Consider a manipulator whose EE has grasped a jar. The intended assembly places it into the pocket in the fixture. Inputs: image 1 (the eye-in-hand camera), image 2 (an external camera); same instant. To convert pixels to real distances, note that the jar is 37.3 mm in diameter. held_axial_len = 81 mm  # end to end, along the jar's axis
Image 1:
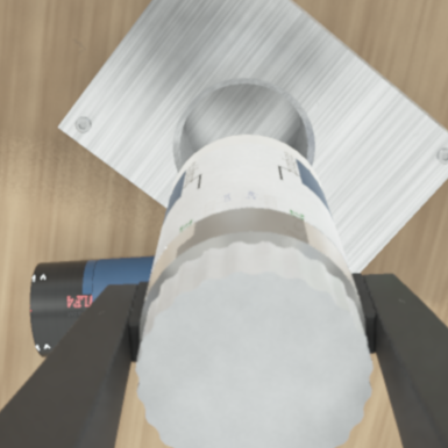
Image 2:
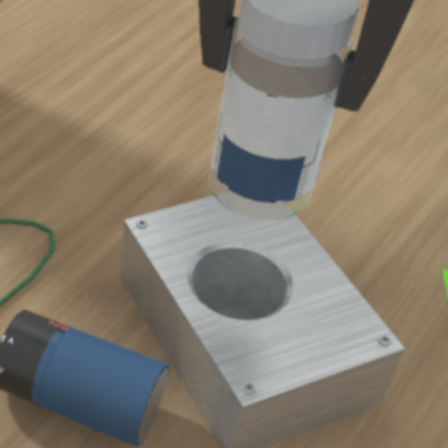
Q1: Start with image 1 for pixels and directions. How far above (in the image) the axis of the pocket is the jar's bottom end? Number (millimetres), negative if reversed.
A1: -2
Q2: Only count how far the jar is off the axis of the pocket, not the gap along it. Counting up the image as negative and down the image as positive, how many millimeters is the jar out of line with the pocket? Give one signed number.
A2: +2 mm
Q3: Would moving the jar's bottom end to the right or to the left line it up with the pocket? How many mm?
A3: 0 mm
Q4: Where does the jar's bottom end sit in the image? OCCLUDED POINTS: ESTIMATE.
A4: [246, 208]
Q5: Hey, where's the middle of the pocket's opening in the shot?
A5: [243, 148]
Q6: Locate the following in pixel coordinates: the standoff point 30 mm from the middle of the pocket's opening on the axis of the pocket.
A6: [245, 177]
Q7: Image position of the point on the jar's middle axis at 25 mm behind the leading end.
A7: [248, 245]
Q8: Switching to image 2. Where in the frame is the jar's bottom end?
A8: [259, 188]
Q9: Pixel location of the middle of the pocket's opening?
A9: [239, 279]
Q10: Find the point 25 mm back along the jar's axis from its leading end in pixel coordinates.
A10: [270, 135]
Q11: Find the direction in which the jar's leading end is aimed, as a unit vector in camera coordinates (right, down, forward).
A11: [-0.04, 0.73, 0.68]
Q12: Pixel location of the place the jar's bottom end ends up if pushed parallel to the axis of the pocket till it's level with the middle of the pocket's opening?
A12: [238, 281]
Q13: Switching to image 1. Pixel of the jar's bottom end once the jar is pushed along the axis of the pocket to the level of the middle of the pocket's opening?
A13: [244, 154]
